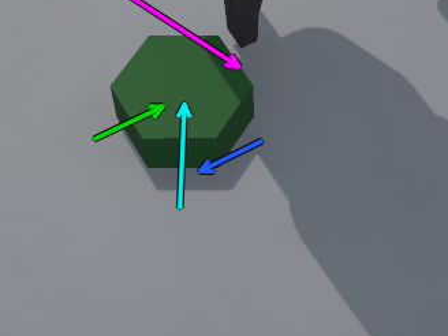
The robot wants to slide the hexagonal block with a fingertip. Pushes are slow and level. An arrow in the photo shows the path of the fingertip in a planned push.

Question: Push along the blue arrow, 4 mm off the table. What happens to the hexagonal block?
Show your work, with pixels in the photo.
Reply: The push goes from [261, 141] to [200, 171].
In the photo, it goes mostly left.
The center of mass is at [183, 101]. Projected to the push's height, it's at [184, 112].
The push's line passes below the center of mass.
Pushing left, below the center of mass, turns it clockwise.
Answer: It slides, and turns clockwise by about 20° (seen from above).
